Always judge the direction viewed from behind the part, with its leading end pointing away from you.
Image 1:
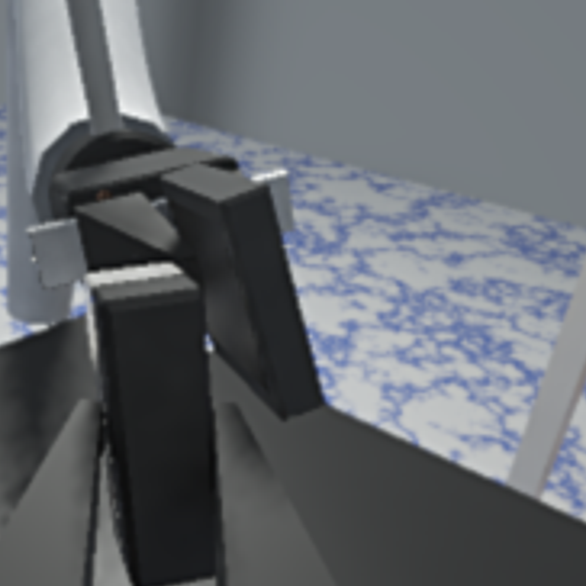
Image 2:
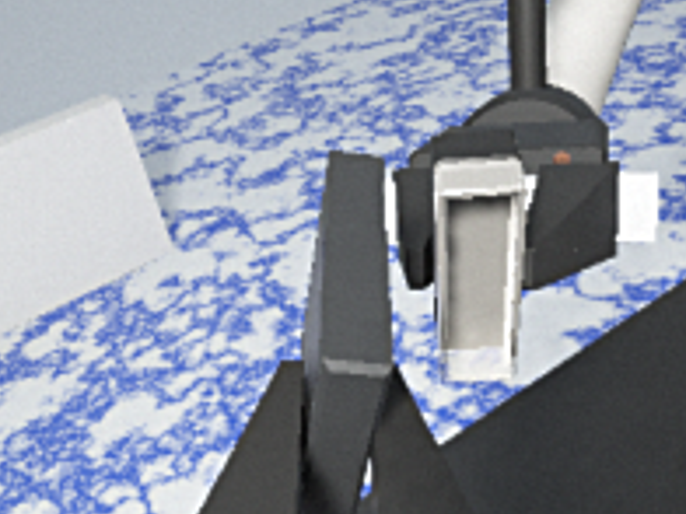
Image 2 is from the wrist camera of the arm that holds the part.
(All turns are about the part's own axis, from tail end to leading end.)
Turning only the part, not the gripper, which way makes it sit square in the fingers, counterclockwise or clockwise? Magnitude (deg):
Counterclockwise, 7 degrees
